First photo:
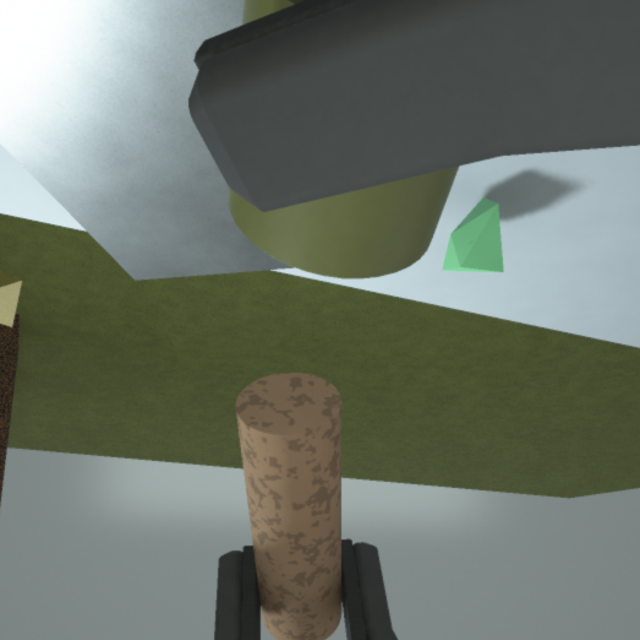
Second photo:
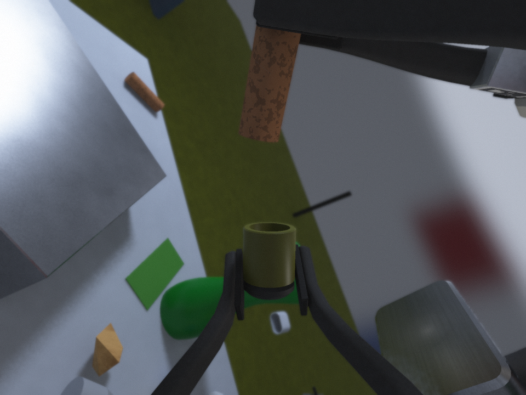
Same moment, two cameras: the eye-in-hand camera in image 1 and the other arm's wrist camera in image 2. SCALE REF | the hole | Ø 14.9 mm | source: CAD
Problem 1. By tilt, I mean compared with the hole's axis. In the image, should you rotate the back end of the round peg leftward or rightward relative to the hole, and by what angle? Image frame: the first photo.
Leftward, 13°
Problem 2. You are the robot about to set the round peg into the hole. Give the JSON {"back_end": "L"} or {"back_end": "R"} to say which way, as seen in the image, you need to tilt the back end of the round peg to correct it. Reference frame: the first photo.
{"back_end": "L"}
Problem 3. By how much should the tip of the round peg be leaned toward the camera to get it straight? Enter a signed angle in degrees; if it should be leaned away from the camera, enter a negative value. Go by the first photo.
12°
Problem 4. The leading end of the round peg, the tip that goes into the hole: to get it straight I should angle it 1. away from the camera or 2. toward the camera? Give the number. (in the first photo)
2
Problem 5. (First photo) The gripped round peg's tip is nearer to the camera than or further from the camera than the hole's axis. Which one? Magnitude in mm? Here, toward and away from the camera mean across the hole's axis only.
further, 4.6 mm
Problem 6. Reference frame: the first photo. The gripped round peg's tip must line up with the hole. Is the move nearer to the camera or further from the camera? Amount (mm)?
nearer, 4.6 mm
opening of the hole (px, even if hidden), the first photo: (331, 213)
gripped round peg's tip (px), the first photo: (288, 401)
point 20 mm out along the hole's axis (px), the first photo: (298, 363)
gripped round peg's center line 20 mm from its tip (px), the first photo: (295, 507)
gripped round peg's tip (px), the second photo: (258, 136)
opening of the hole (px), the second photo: (269, 226)
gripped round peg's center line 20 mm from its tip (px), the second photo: (269, 76)
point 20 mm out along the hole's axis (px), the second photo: (270, 171)
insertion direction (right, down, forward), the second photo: [-0.02, 0.99, 0.11]
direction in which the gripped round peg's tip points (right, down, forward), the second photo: [-0.19, 0.92, 0.35]
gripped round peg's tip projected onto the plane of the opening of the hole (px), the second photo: (257, 226)
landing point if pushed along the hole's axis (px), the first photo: (335, 187)
